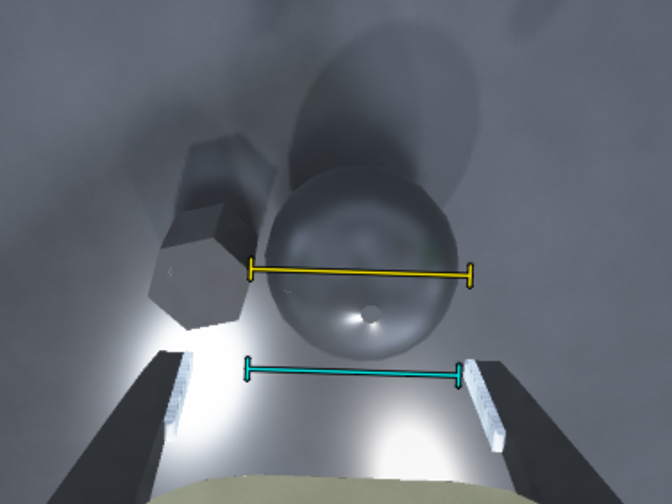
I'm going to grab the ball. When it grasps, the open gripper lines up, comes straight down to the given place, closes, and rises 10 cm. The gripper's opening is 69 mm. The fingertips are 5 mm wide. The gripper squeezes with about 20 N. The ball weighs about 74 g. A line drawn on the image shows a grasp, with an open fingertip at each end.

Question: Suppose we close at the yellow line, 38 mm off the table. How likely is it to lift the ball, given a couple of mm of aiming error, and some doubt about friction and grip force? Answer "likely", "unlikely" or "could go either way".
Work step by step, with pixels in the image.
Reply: Open fingertips: (250, 269) and (470, 275)
Way in: clear.
The fingers overlap it by 24 mm from their tips.
Width at the pads: 59 mm
Once gripped, the pads press on it about 10° from head-on.
Weight: about 74 g
Center of mass: (360, 259), 1 mm horizontally from the middle of where it's gripped
The pads can hold that.
Answer: likely
